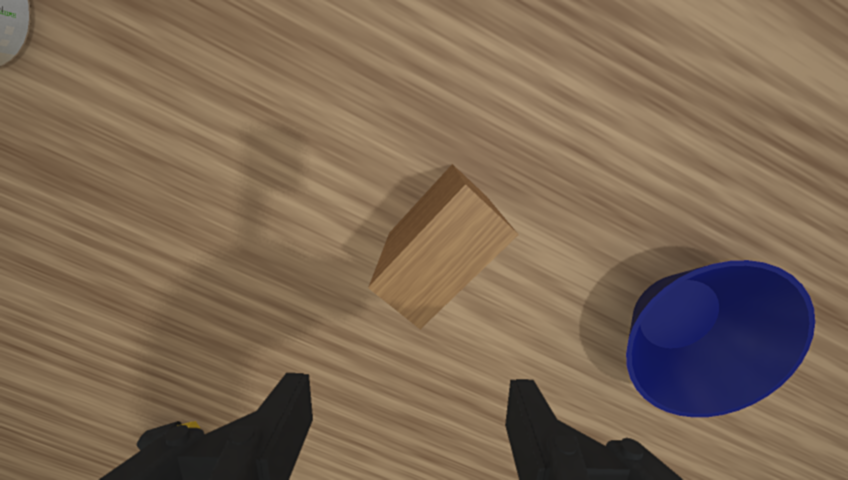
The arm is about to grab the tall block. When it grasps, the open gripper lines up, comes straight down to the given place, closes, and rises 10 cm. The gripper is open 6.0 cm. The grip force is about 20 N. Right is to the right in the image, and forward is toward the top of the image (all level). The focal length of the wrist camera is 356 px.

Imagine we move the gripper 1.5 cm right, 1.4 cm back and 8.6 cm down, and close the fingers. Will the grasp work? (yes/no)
no

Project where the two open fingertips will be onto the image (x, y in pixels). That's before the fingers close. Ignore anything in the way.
(389, 304) and (499, 307)

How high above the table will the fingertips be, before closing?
6.4 cm

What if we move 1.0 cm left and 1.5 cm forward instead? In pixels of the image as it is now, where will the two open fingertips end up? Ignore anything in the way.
(271, 354) and (475, 360)

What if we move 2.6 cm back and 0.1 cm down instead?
(320, 458) and (500, 464)

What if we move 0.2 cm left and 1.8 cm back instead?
(311, 442) and (497, 447)
